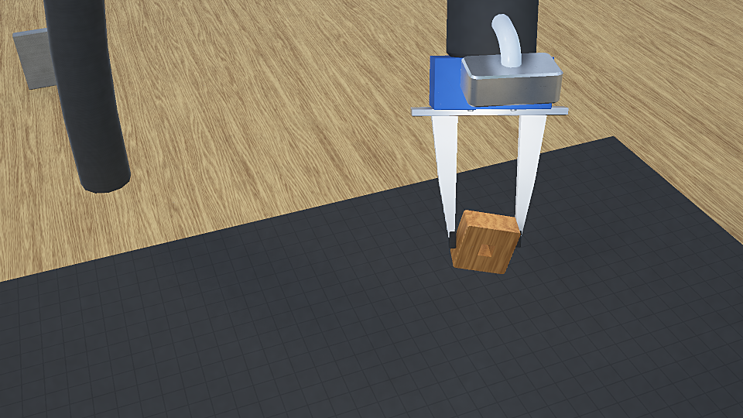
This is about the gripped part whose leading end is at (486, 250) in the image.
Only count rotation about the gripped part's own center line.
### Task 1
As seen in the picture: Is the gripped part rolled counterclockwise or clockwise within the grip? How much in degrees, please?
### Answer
11.3° clockwise
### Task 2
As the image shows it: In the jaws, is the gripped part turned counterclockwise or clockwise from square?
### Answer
clockwise
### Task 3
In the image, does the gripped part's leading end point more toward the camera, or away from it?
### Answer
toward
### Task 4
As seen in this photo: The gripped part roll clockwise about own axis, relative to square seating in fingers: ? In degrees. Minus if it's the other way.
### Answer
+11.3
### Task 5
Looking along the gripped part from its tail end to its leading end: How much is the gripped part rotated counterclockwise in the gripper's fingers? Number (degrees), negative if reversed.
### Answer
+11.3
